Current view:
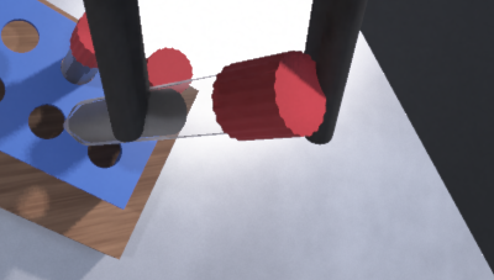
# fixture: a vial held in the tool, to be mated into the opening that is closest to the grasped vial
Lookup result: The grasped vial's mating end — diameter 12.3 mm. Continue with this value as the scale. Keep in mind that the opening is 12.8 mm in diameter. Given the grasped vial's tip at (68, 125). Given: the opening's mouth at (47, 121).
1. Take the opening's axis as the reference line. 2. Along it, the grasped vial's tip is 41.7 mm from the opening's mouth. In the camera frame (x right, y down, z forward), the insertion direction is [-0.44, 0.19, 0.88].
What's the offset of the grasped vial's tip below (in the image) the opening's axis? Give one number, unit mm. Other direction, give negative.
8
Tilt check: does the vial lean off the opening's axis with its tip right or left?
left
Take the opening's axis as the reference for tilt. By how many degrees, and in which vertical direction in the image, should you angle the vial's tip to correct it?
2° down
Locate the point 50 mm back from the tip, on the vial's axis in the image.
(186, 109)
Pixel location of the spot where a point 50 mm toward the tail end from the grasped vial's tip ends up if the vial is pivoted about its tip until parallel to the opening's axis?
(106, 88)
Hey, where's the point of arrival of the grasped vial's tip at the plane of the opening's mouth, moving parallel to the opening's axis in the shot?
(50, 142)
